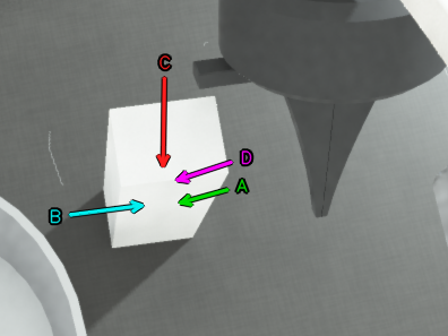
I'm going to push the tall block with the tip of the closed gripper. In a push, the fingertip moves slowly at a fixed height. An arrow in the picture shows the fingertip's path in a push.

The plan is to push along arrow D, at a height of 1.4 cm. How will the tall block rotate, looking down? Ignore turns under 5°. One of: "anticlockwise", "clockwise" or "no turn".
anticlockwise
